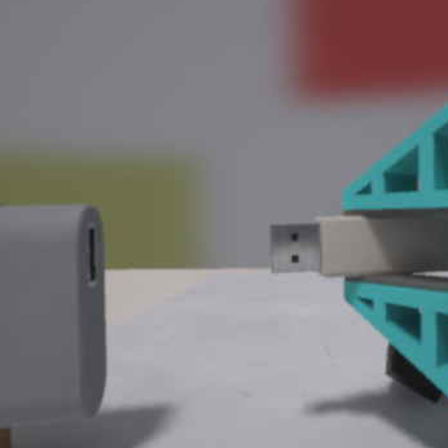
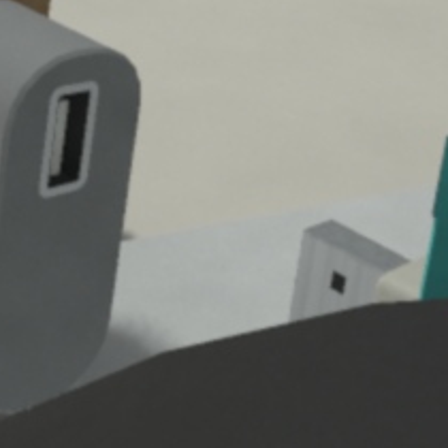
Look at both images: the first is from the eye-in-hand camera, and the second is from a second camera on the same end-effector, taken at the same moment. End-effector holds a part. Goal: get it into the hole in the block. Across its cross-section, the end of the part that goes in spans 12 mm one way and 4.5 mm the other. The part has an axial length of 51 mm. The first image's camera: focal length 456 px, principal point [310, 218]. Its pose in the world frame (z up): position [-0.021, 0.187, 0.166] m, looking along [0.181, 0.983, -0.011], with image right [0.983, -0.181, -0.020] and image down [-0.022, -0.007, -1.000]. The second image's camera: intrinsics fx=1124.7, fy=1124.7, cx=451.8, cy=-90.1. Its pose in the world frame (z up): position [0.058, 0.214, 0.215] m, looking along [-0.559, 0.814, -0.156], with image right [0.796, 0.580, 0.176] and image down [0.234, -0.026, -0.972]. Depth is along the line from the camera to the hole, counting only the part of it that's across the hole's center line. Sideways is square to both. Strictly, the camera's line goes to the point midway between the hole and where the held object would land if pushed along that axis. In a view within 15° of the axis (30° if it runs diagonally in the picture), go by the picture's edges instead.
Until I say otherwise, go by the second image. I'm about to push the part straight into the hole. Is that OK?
Yes. It's lined up and straight, so push it straight in.
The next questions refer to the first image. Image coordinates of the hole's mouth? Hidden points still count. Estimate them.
[92, 254]
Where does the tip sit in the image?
[270, 248]
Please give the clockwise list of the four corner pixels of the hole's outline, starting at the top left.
[88, 227], [94, 227], [95, 279], [89, 282]
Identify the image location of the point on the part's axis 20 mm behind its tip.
[349, 245]
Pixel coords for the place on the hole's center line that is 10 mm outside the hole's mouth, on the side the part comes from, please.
[137, 252]
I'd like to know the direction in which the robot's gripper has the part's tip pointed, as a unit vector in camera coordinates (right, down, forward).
[-0.98, 0.03, -0.18]
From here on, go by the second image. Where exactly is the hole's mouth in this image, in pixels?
[68, 139]
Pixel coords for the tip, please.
[307, 276]
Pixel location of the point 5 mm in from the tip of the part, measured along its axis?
[343, 297]
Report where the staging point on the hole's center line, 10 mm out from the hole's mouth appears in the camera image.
[119, 168]
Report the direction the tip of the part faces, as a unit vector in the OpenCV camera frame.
[-0.80, -0.23, 0.56]
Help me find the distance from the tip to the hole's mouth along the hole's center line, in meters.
0.041
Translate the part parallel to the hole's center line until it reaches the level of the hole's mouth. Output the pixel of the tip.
[68, 139]
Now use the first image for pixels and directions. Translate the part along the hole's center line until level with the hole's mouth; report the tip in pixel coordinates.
[91, 254]
